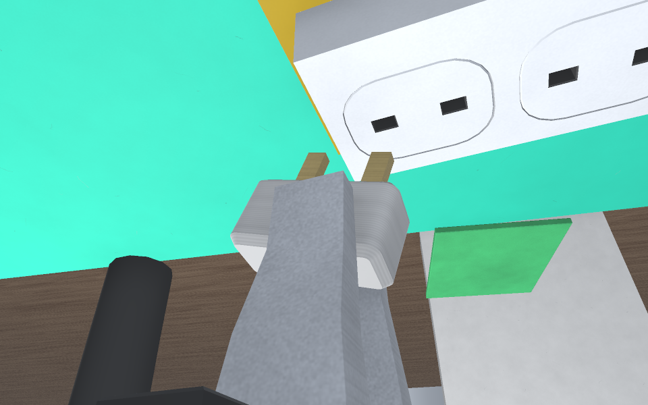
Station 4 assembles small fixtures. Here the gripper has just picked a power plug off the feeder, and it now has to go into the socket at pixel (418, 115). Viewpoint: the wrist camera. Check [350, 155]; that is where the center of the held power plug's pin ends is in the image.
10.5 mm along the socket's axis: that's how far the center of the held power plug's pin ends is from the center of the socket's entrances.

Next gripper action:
Tilt the power plug's back end 19 degrees right and 4 degrees away from the camera, pivoting on its leading end. Shift the power plug 22.7 mm right and 2.9 mm towards the camera. Then slide it straight in.
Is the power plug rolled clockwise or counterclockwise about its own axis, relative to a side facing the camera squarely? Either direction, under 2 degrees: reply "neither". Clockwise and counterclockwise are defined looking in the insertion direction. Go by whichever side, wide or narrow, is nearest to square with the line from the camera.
Counterclockwise
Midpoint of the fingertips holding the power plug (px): [332, 216]
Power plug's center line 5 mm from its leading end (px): [345, 167]
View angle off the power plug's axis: 50 degrees
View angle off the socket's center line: 45 degrees
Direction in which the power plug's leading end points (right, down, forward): [0.32, -0.77, 0.55]
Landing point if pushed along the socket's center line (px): [348, 131]
